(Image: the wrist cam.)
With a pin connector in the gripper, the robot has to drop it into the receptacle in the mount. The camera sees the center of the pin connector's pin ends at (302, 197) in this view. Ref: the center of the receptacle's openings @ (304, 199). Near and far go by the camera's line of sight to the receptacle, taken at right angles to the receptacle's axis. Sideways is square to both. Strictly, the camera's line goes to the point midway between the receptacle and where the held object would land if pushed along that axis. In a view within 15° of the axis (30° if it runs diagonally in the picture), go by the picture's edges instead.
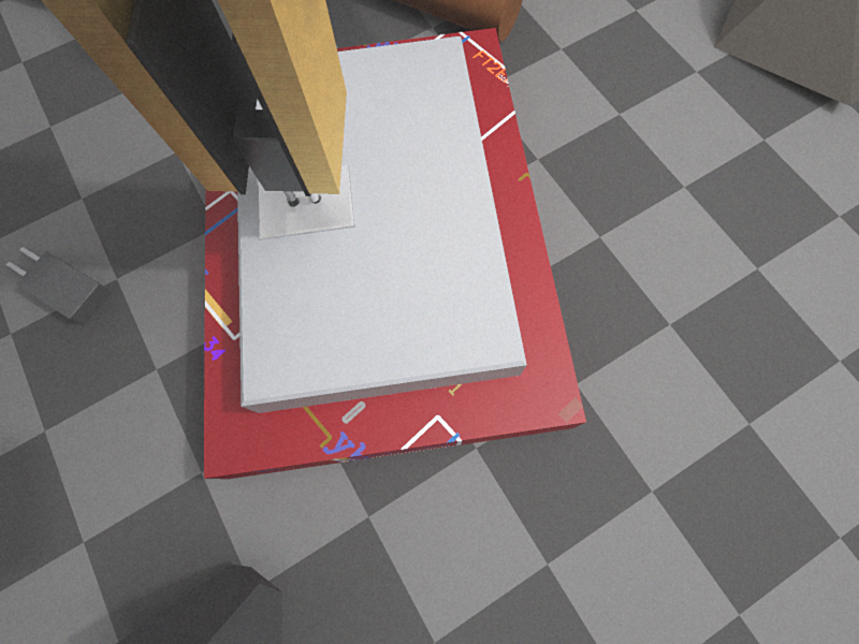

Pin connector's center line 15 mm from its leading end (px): (285, 162)
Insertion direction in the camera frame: [0.02, 0.32, 0.95]
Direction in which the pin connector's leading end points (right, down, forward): [-0.02, 0.24, 0.97]
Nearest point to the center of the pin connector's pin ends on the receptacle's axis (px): (302, 195)
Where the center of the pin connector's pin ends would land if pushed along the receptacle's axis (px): (305, 201)
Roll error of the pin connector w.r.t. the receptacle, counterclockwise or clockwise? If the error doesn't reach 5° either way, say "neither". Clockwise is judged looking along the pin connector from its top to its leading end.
Clockwise
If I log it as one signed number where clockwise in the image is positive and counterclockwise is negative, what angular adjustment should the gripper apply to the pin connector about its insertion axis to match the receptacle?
-9°
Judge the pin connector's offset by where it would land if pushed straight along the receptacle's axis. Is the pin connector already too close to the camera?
Yes
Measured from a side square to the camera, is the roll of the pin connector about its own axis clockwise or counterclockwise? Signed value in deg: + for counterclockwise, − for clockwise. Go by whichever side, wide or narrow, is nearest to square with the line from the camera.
-29
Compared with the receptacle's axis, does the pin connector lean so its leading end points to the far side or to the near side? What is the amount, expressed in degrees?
5° to the far side
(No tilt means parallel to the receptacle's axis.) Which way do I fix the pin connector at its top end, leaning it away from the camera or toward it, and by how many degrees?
Away from the camera, 5°
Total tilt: 5°
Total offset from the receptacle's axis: 0.06 cm
